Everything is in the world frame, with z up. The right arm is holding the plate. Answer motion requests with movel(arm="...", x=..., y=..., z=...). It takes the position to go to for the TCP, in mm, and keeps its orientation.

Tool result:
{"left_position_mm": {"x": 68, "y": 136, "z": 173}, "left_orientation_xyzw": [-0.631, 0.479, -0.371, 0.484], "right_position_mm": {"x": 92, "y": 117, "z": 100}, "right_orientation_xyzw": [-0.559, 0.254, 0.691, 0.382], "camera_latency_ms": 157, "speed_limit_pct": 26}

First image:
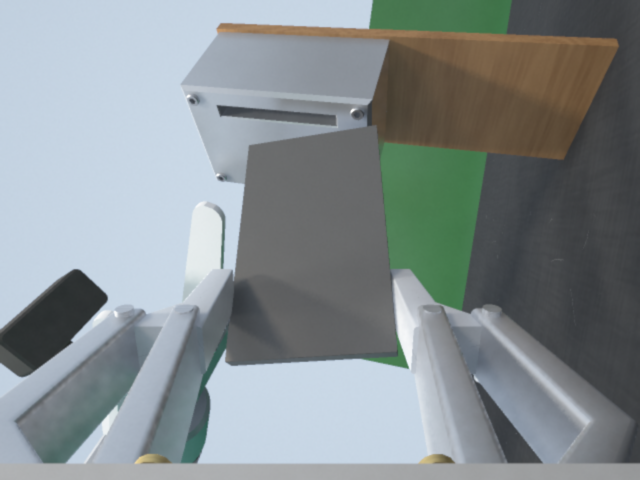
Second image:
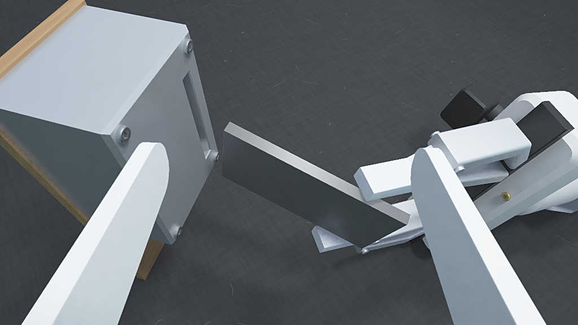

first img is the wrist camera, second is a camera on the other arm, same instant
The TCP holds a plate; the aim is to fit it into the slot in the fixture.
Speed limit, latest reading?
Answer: 26%
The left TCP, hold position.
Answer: movel(arm="left", x=68, y=136, z=173)
